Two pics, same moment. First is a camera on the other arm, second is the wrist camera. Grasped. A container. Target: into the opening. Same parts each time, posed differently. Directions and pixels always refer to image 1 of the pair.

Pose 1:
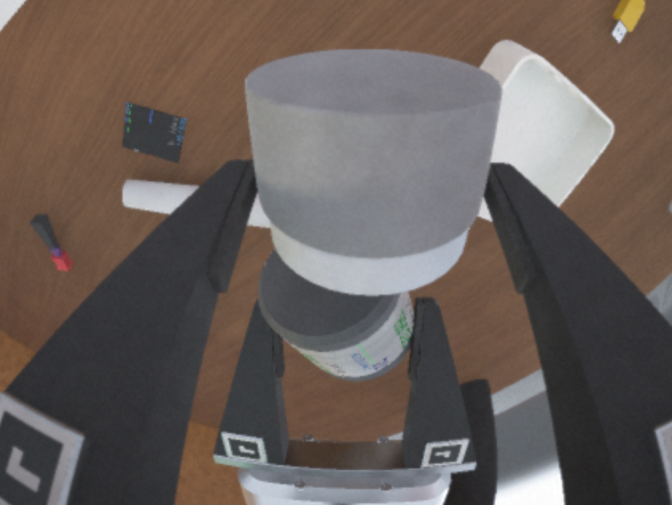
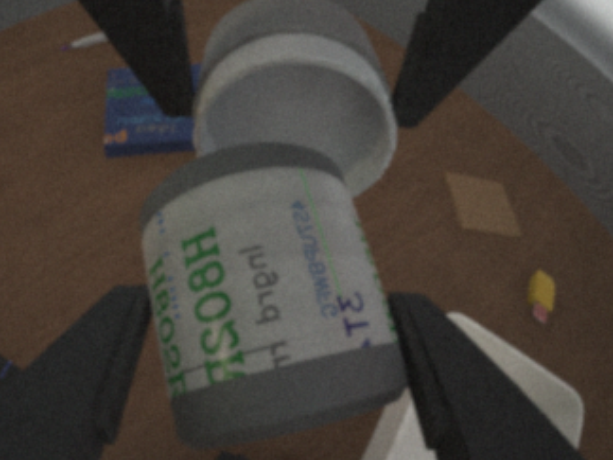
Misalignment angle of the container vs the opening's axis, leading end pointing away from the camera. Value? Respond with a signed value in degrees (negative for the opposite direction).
-14

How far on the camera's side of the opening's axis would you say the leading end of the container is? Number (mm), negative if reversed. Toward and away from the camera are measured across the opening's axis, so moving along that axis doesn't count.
-0.5

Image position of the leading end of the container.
[322, 272]

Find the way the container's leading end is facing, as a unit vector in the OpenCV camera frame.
[-0.27, -0.71, -0.65]

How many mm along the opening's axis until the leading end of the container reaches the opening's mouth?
17.0 mm

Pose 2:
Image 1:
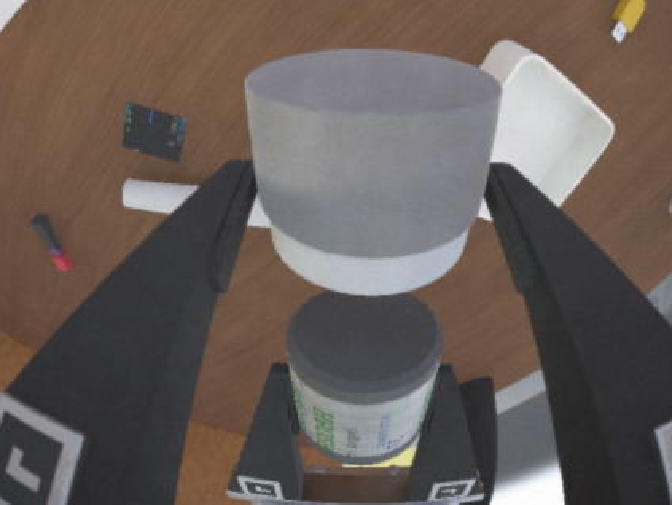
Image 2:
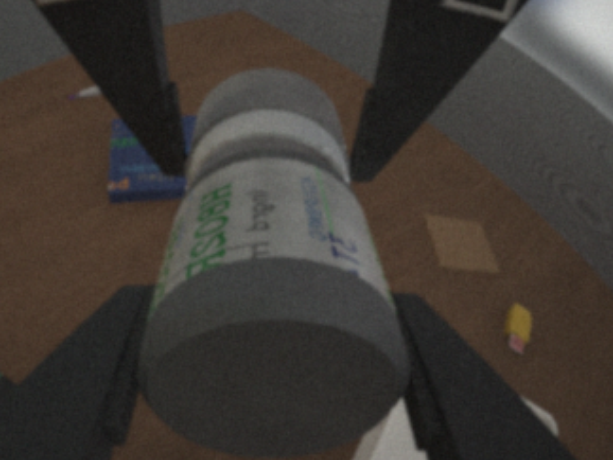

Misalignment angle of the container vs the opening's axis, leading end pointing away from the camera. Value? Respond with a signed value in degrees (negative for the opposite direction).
10

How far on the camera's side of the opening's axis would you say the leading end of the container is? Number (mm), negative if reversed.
12.5

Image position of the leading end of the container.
[365, 325]

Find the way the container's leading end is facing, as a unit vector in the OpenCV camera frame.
[-0.01, -0.95, -0.31]

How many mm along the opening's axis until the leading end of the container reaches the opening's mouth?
23.7 mm

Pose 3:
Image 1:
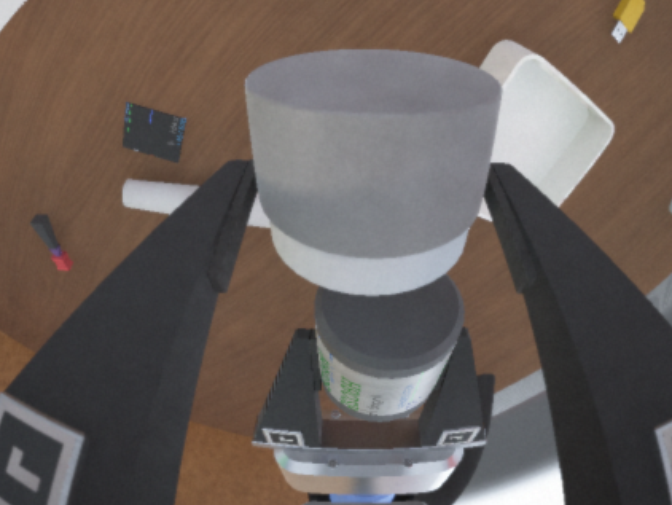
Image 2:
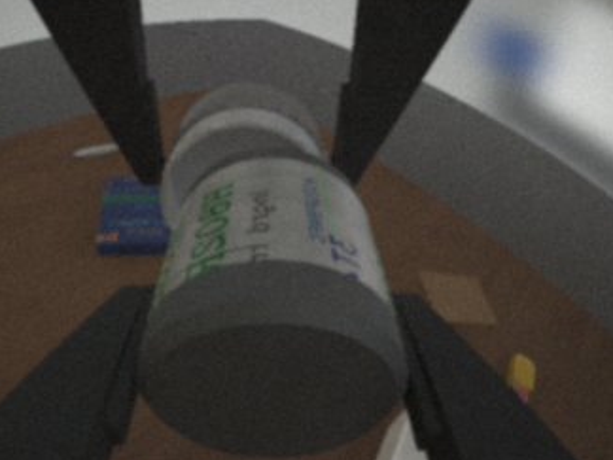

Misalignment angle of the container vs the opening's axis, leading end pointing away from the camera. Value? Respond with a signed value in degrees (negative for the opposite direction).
-3

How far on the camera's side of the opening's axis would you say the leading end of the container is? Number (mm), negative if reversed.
4.9

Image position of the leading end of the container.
[391, 299]

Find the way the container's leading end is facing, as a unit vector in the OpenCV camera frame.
[0.00, -0.85, -0.52]

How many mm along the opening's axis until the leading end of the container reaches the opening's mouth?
21.3 mm

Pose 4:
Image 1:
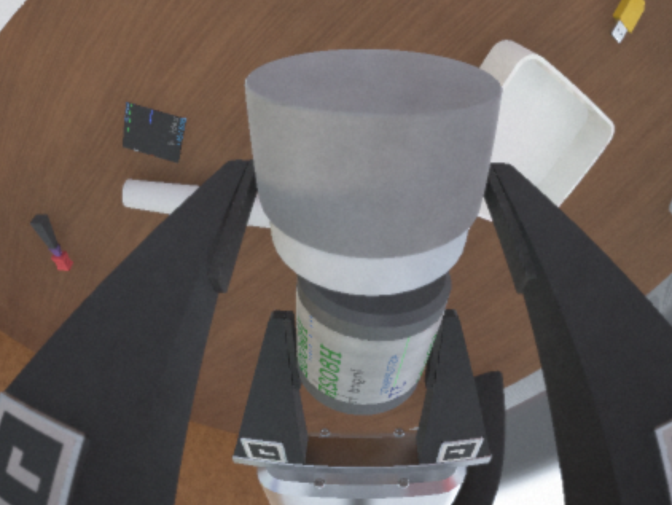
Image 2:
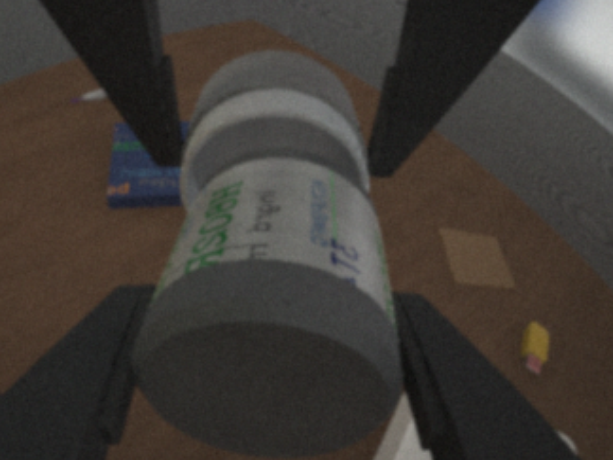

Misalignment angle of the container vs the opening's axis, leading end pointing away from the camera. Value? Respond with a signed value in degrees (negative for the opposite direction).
7

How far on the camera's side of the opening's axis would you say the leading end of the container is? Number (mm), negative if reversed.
0.7

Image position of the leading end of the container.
[376, 264]

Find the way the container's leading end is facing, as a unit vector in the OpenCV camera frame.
[0.07, -0.93, -0.37]

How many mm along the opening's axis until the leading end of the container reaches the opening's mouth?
13.0 mm

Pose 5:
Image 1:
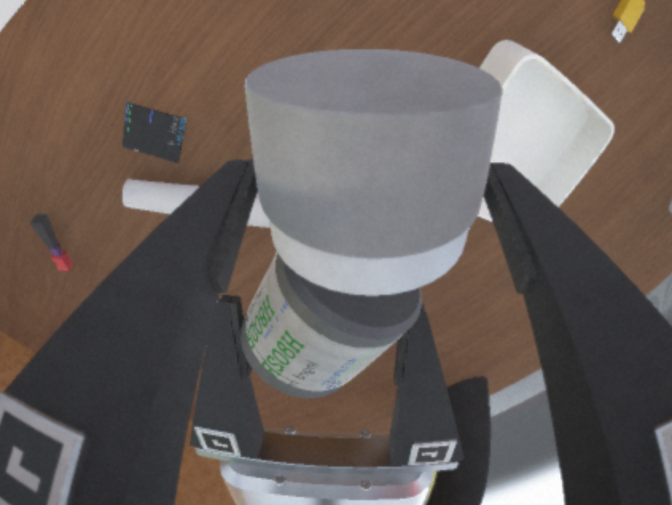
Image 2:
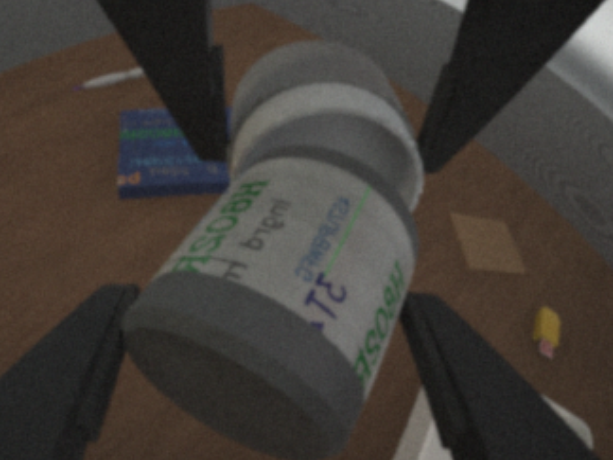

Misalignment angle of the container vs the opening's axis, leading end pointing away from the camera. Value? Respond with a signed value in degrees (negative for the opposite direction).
0

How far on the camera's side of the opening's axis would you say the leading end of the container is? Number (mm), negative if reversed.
1.7

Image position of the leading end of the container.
[359, 266]

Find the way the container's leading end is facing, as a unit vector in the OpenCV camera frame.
[0.43, -0.78, -0.46]

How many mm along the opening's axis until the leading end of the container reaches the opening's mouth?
12.8 mm

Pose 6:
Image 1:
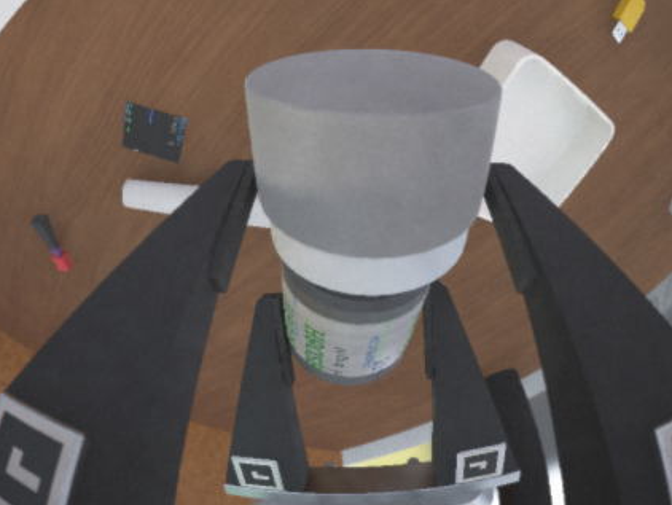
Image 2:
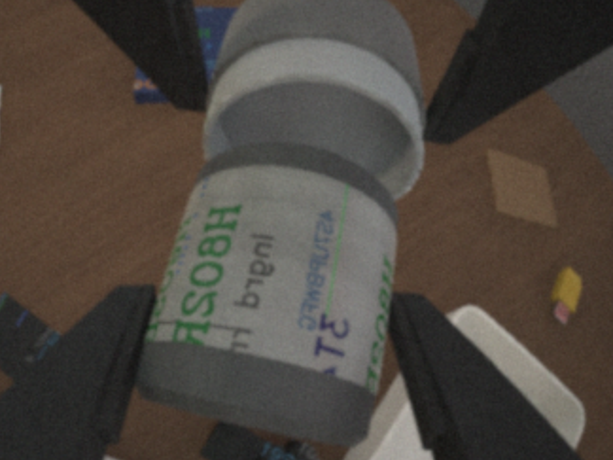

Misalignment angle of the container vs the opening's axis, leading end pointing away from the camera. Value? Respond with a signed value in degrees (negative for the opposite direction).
-3

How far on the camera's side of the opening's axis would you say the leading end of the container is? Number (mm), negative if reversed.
-2.4

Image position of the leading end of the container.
[359, 244]

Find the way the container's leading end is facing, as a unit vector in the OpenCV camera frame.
[0.07, -0.85, -0.52]

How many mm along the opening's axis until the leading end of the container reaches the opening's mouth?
8.9 mm
